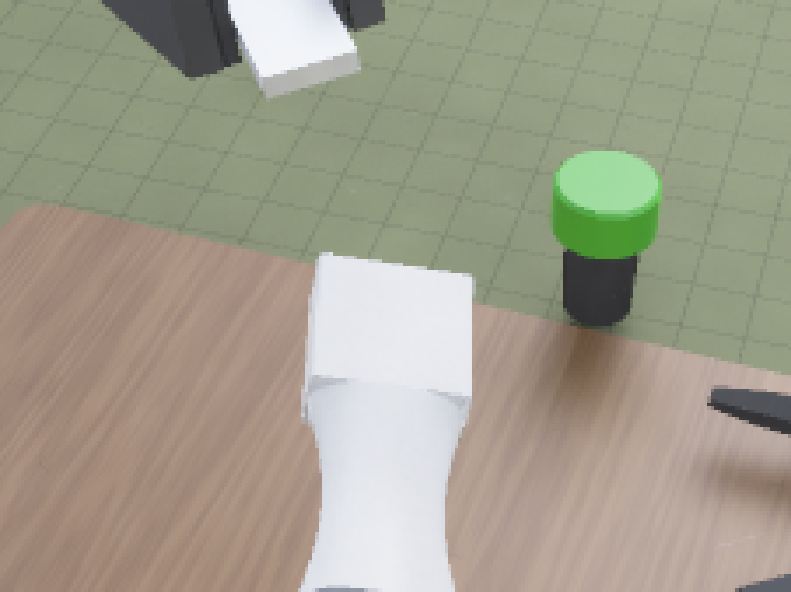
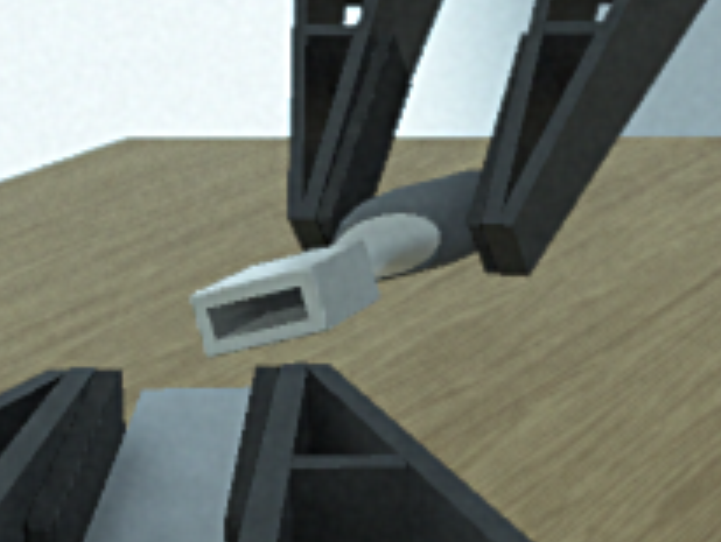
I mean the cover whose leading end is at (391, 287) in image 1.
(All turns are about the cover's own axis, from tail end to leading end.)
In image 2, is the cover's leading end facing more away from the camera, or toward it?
toward

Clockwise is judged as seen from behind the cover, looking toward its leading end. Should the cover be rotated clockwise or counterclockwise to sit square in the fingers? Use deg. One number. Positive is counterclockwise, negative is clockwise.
15

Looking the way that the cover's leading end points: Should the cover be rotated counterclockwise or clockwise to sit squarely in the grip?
counterclockwise

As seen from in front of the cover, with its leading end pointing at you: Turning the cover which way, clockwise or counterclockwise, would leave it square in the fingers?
clockwise
